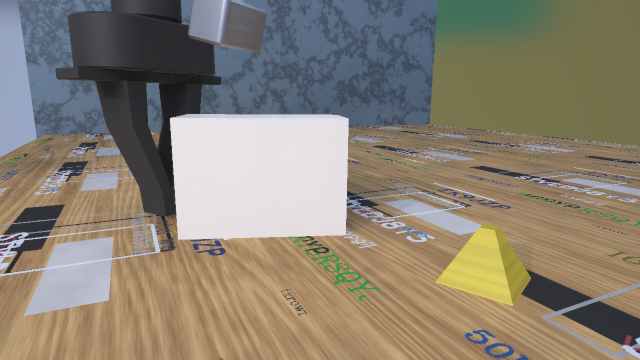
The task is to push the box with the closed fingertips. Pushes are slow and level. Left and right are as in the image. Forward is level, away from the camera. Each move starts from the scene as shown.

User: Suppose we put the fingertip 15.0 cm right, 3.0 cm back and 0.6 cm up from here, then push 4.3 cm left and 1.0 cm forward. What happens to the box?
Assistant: It slides along with almost no turn.

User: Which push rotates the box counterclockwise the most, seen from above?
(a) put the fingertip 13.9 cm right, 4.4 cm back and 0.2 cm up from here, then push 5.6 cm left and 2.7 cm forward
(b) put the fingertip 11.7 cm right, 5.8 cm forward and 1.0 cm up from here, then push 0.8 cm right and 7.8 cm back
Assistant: (a)

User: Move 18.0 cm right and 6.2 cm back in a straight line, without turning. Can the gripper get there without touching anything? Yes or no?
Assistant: No
